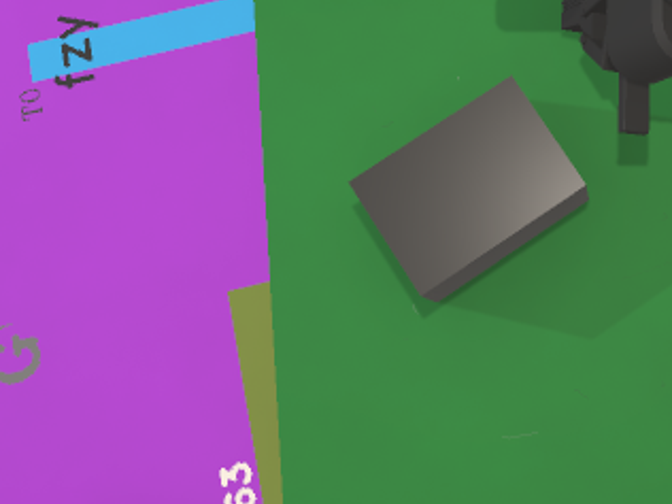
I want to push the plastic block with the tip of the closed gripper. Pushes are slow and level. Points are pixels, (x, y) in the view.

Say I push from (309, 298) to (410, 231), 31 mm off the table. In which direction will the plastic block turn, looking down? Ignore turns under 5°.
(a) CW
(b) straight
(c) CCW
b

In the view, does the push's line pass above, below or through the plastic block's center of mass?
Through it

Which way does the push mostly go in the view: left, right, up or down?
right
